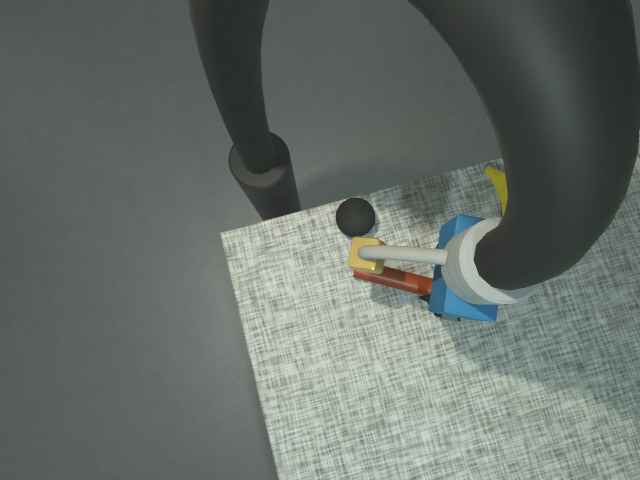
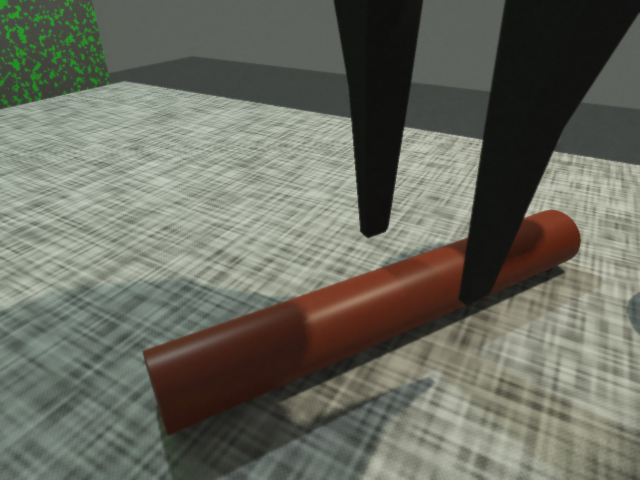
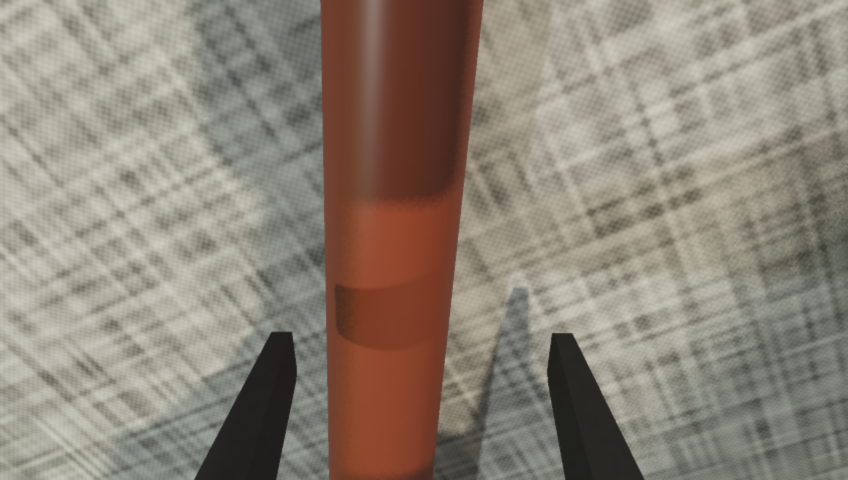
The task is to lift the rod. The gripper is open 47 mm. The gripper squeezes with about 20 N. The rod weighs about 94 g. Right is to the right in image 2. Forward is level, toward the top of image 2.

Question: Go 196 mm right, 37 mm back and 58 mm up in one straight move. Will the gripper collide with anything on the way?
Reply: No.
